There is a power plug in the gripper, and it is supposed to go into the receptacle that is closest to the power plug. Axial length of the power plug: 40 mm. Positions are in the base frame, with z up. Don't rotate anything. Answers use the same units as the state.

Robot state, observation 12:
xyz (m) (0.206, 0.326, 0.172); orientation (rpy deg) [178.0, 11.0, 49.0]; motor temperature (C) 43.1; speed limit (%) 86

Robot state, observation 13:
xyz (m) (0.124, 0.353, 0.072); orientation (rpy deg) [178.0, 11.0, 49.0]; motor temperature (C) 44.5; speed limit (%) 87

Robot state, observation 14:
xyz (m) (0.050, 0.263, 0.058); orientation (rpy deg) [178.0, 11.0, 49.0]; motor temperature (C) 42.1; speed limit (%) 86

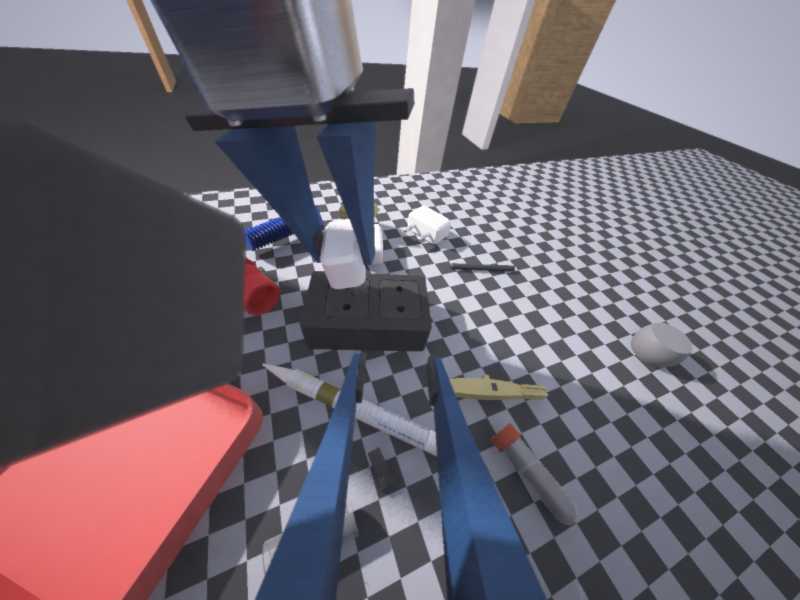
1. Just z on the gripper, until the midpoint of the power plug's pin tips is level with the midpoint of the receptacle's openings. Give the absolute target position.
(0.050, 0.263, 0.050)

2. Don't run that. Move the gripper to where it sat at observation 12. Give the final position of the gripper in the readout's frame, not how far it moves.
(0.206, 0.326, 0.172)
